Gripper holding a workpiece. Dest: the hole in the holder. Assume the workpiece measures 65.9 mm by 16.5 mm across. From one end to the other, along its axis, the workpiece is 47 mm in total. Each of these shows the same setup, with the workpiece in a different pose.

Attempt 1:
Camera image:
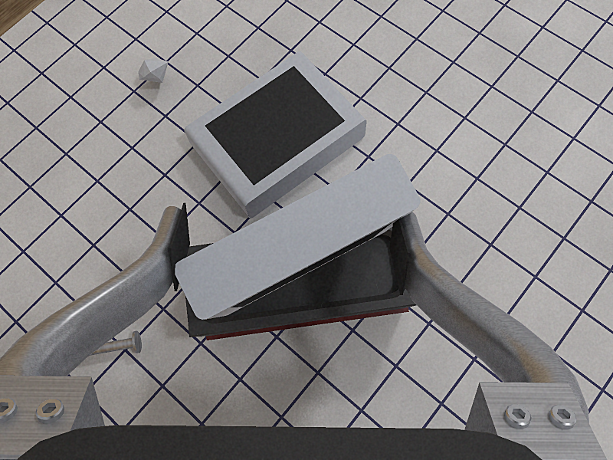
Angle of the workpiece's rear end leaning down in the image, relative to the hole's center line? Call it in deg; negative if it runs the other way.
2
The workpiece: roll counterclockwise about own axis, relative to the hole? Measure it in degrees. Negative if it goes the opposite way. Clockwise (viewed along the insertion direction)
20
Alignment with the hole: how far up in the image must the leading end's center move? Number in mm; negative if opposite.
-7.9
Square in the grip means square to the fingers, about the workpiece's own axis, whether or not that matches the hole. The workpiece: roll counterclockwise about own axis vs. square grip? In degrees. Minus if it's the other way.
29
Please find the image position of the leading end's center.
(296, 251)
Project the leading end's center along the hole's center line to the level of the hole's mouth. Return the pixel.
(296, 253)

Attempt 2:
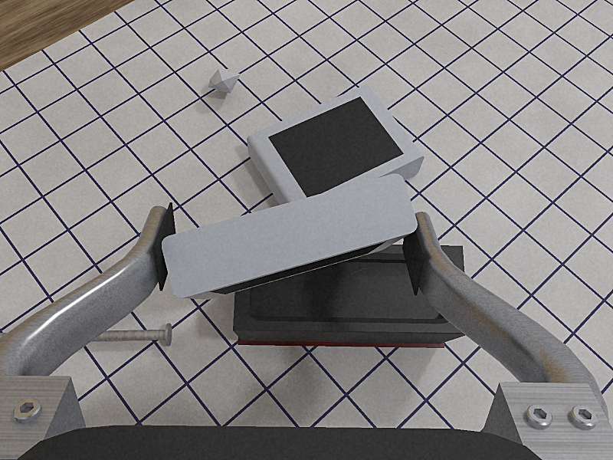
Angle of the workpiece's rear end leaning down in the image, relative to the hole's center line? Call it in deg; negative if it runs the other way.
9
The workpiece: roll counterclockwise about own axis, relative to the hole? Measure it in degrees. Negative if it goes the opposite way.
17
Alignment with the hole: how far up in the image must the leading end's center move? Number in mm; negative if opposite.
-11.2
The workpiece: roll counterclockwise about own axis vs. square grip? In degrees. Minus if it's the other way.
17
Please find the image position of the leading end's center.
(290, 251)
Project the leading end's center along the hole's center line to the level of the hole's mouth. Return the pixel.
(290, 255)

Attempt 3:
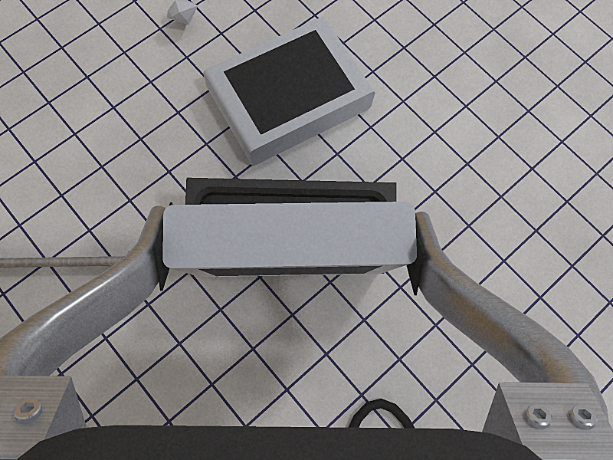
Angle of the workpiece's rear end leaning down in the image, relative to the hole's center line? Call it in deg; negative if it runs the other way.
0
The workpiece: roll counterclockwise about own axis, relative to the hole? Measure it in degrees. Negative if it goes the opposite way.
2
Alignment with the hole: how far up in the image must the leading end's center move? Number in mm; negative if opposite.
13.6
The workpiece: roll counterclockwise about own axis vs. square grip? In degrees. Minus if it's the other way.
2
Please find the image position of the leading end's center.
(290, 251)
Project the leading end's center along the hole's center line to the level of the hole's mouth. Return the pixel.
(290, 256)
